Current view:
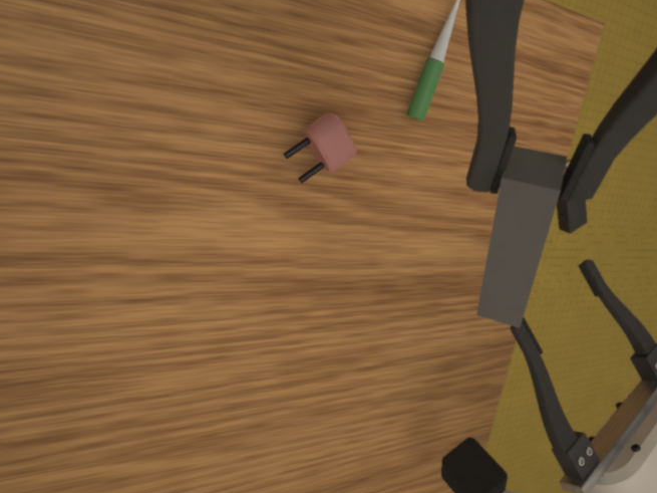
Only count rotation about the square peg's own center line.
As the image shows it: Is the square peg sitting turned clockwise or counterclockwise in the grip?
clockwise

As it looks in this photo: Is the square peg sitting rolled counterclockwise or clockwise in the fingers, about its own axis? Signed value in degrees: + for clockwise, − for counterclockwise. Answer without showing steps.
18
